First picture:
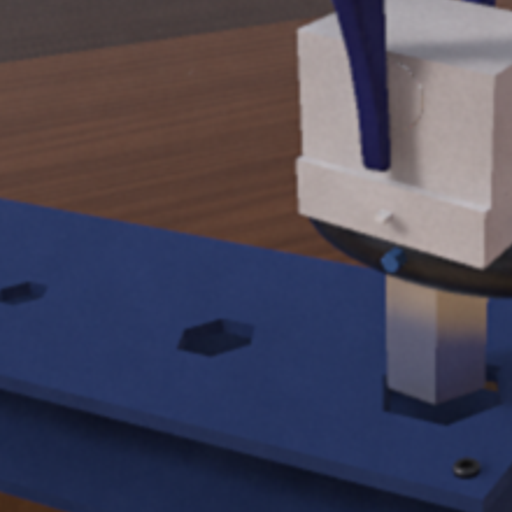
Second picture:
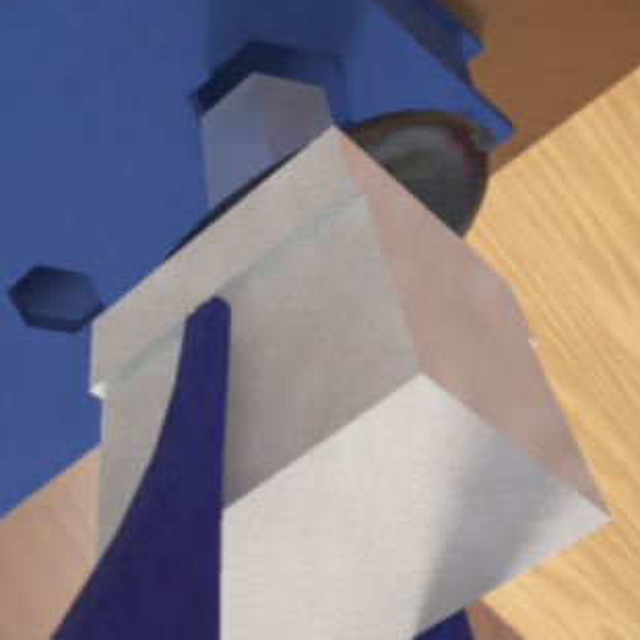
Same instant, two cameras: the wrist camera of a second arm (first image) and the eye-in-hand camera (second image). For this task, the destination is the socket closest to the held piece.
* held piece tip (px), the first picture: (436, 372)
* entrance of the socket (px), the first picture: (443, 388)
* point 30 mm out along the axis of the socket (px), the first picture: (437, 230)
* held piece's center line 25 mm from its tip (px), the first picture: (437, 247)
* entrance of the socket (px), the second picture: (274, 111)
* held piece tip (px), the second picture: (268, 129)
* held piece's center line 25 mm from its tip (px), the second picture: (293, 249)
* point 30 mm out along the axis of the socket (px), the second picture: (276, 259)
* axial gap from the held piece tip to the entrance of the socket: 3 mm
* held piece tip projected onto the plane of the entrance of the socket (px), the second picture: (268, 117)
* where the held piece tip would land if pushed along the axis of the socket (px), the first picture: (437, 387)

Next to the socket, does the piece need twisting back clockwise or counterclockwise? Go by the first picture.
counterclockwise

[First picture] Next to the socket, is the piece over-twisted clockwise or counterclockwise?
clockwise

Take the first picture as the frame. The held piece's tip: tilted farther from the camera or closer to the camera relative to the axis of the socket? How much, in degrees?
6° farther

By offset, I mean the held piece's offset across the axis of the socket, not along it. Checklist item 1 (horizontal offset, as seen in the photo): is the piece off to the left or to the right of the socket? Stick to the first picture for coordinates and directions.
Left

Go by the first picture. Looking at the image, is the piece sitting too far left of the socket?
Yes

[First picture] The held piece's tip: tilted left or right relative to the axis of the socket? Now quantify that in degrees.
2° left

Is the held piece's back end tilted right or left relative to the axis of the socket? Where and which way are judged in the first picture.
right

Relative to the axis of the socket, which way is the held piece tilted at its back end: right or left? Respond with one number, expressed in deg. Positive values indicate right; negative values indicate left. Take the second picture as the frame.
6

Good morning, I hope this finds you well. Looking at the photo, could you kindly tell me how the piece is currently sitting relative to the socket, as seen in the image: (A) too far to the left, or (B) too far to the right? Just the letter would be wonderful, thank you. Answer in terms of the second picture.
A

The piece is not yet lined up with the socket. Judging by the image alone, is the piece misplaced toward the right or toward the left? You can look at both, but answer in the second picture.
Toward the left
